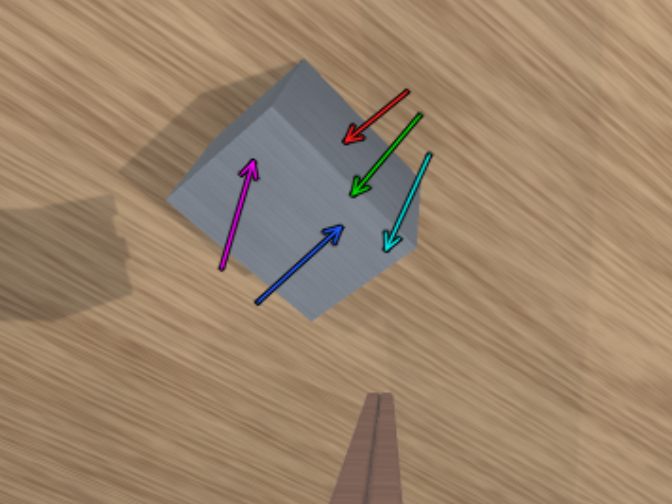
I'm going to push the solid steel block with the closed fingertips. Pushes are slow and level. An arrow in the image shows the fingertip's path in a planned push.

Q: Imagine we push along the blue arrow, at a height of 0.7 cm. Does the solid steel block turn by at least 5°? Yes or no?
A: Yes
